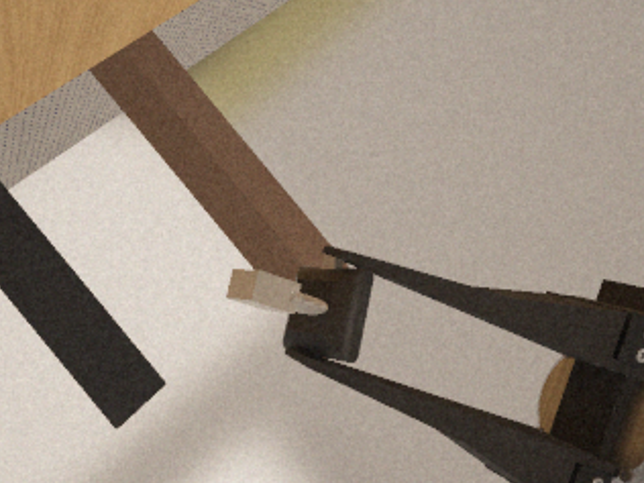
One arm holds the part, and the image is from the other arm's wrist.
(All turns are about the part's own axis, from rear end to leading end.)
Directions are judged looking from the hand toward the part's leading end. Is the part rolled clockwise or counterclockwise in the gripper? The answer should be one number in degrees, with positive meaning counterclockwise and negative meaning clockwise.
-11

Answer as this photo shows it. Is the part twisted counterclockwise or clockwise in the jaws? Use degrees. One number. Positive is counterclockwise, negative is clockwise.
11
